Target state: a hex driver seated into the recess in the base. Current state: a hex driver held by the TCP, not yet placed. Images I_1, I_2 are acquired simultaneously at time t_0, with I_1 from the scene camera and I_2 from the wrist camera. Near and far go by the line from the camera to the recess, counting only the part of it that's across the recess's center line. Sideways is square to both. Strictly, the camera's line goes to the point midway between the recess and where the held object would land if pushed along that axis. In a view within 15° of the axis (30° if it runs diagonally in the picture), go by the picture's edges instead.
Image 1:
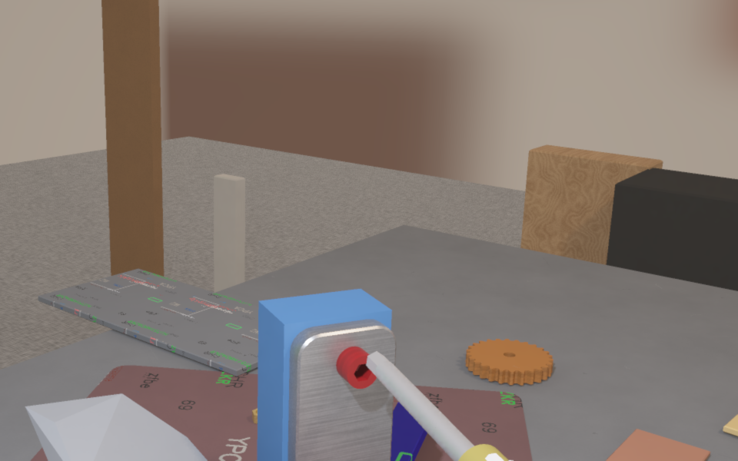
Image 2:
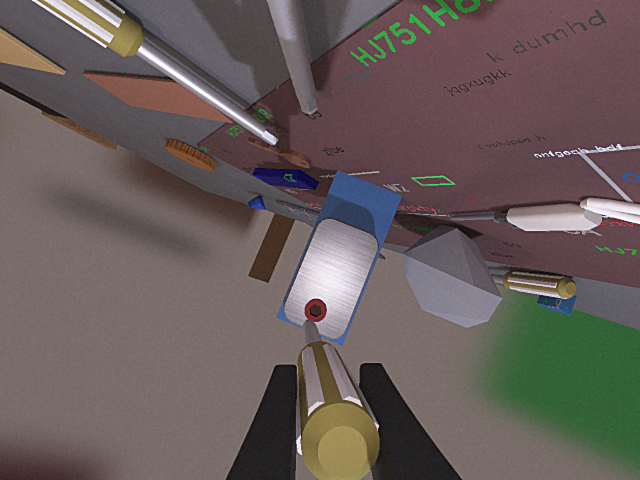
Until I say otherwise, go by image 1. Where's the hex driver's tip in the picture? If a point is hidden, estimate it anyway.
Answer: [374, 360]

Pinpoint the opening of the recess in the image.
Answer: [363, 372]

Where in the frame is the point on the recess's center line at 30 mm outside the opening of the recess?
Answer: [401, 405]

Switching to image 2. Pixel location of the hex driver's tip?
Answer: [309, 325]

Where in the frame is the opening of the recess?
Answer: [315, 310]

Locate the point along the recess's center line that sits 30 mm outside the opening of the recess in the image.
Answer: [313, 315]

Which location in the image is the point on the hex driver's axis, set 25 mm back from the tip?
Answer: [311, 333]

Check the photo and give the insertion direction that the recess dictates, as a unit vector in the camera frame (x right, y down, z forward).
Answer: [0.03, 0.12, 0.99]

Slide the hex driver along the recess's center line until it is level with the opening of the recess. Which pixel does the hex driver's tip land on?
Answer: [309, 323]

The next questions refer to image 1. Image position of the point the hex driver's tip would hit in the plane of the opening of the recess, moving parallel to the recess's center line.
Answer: [364, 352]

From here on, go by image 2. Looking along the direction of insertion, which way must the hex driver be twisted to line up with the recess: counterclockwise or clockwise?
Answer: clockwise

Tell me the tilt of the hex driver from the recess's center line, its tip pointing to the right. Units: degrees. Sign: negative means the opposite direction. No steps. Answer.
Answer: -5.2

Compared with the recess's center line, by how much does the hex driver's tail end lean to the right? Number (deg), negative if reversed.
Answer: 5.2

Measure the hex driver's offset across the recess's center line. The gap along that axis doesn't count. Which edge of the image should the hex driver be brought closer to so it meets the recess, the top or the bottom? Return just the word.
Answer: top

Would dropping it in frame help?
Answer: No

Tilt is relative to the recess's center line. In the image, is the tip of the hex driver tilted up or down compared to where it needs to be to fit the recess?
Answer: up

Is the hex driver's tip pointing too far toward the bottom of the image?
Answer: No

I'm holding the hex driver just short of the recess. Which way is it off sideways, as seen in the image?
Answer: Left.
